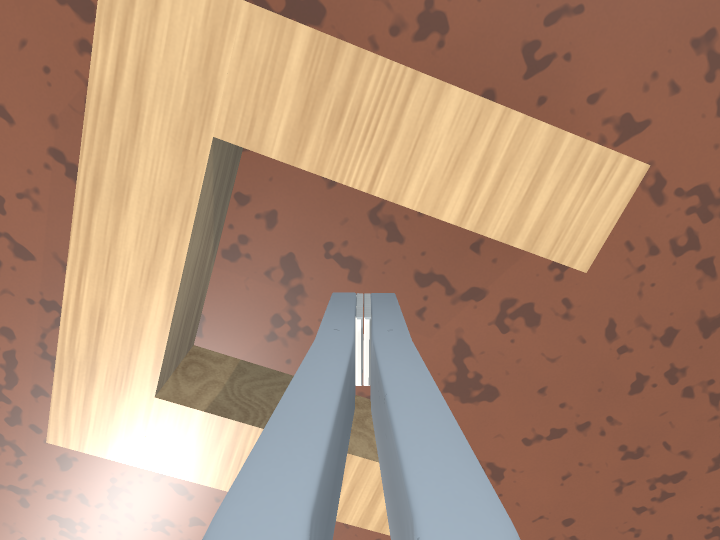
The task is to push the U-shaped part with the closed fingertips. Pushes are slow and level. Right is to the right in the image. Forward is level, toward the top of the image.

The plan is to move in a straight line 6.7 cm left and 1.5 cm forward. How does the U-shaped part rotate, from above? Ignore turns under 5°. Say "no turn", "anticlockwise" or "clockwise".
no turn
